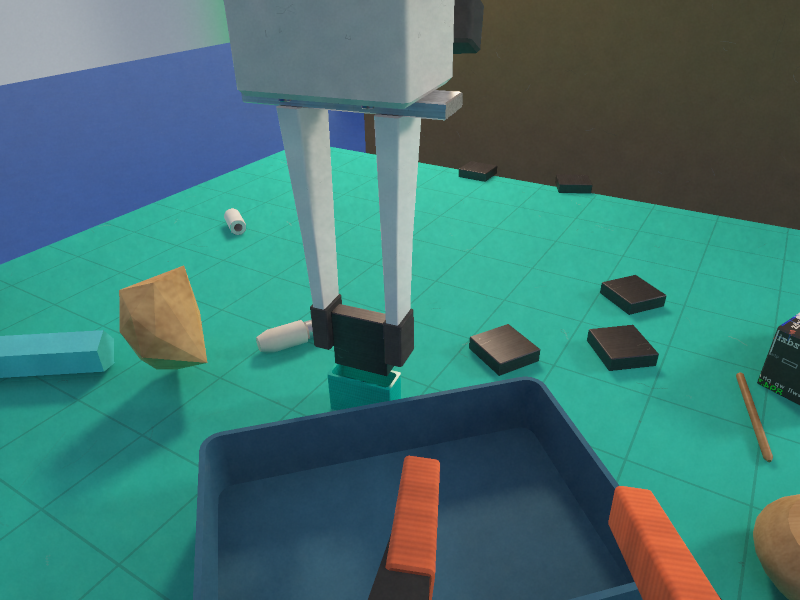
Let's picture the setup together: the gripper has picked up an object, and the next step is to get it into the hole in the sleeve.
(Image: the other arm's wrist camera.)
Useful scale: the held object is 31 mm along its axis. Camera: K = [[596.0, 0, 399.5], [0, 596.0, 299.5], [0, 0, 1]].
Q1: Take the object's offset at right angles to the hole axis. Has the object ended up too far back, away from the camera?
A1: No
